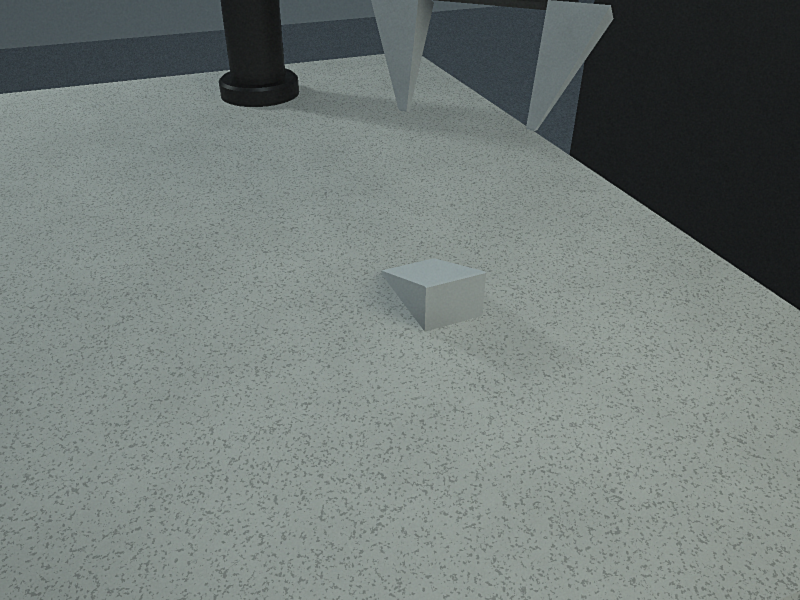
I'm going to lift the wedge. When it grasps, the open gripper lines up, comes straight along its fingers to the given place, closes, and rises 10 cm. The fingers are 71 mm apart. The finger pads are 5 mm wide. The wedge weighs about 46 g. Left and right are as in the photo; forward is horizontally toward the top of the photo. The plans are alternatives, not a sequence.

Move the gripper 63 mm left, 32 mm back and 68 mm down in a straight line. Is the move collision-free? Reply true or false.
true

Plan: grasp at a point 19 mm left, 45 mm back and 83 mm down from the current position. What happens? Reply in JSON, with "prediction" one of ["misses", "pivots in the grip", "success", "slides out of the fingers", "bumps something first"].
{"prediction": "slides out of the fingers"}

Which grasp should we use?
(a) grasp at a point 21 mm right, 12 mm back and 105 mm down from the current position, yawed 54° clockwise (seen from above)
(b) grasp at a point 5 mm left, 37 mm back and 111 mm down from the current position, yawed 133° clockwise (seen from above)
(b)

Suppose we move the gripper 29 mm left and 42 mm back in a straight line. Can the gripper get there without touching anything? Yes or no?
Yes

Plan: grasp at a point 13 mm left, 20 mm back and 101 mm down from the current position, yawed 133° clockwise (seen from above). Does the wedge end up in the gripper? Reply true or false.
true

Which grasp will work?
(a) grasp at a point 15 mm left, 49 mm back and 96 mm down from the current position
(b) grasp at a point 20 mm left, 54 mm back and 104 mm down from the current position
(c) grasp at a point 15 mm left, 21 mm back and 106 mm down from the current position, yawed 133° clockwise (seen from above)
(c)

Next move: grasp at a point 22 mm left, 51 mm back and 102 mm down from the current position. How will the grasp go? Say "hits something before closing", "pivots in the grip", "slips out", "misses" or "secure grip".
slips out

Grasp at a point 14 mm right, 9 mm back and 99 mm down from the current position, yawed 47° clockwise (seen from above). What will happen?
The fingers miss it, and close on air.

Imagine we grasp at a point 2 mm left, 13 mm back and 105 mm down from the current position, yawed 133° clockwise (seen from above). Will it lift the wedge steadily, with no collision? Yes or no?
Yes
